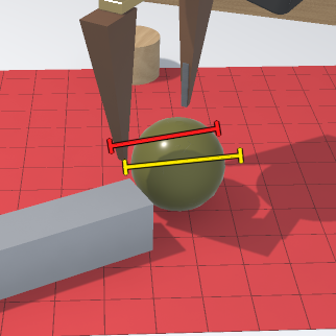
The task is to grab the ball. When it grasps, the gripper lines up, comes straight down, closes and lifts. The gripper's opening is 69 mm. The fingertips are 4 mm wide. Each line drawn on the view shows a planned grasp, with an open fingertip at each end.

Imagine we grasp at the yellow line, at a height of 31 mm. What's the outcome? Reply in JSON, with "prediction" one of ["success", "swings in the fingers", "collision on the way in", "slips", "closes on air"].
{"prediction": "success"}
